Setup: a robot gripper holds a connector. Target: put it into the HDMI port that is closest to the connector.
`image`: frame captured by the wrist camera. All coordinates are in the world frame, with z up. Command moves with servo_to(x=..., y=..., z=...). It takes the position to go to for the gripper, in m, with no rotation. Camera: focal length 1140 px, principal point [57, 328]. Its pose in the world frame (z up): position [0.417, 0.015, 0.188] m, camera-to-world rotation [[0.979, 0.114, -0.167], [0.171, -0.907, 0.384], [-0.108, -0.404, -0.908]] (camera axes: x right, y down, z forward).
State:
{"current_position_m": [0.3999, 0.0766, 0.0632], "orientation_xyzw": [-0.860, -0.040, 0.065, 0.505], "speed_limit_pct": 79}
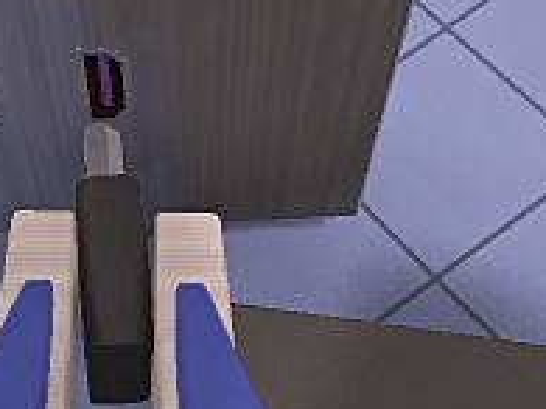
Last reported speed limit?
79%
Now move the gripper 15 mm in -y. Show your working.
Now at [0.3999, 0.0766, 0.0632]
Move by [0.0000, -0.0150, 0.0000]
x: 0.3999 + 0.0000 = 0.3999
y: 0.0766 - 0.0150 = 0.0616
z: 0.0632 + 0.0000 = 0.0632
Answer: servo_to(x=0.3999, y=0.0616, z=0.0632)
